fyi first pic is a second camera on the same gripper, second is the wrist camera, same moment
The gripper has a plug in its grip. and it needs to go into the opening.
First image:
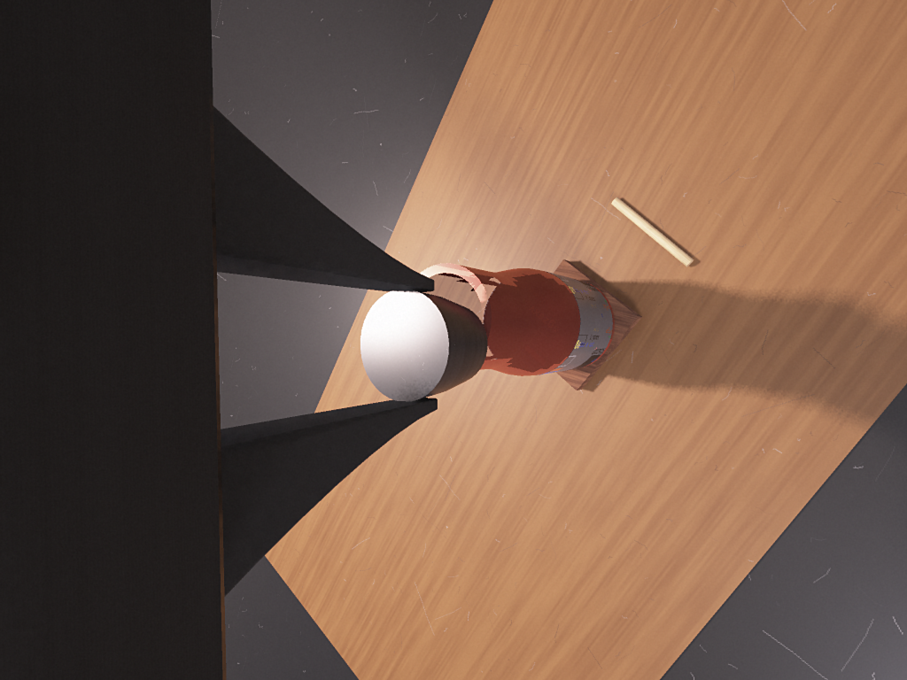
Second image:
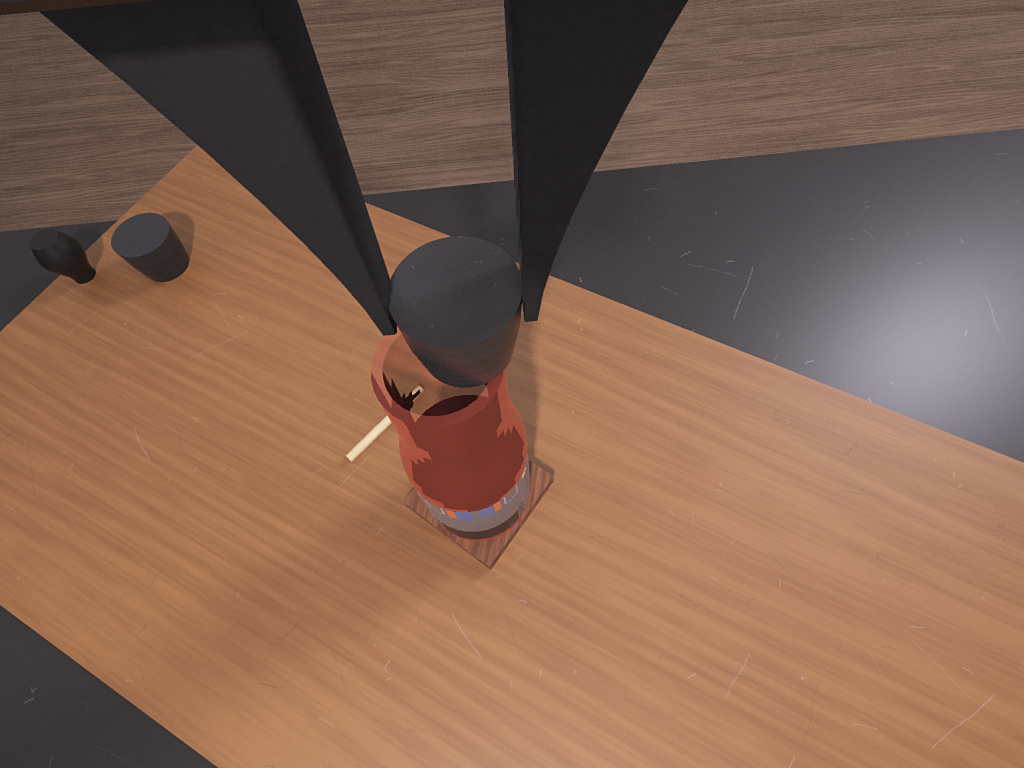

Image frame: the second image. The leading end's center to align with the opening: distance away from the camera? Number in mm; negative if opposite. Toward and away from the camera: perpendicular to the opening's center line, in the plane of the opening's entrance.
-3
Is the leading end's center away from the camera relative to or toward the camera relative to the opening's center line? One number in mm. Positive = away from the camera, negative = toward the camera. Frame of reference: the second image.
3
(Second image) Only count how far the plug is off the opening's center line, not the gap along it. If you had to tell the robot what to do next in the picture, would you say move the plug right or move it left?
I'd say move it left.
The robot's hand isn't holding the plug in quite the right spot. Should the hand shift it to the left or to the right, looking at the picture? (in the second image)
It should shift it to the left.
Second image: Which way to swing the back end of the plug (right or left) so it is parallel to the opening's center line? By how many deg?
0 degrees
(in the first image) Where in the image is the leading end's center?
(453, 344)
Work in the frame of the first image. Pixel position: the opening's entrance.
(443, 318)
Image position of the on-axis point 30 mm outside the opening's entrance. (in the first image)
(384, 315)
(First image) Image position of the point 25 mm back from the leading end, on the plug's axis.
(406, 345)
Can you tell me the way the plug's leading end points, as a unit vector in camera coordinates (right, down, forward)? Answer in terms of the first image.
[0.55, -0.01, 0.84]
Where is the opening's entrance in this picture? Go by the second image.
(437, 365)
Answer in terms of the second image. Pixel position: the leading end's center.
(467, 346)
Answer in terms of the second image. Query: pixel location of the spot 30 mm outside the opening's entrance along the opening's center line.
(416, 303)
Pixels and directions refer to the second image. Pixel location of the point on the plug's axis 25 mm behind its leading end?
(455, 293)
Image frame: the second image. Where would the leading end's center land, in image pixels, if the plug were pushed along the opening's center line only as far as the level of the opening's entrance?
(467, 348)
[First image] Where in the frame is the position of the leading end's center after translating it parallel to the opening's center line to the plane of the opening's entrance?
(455, 344)
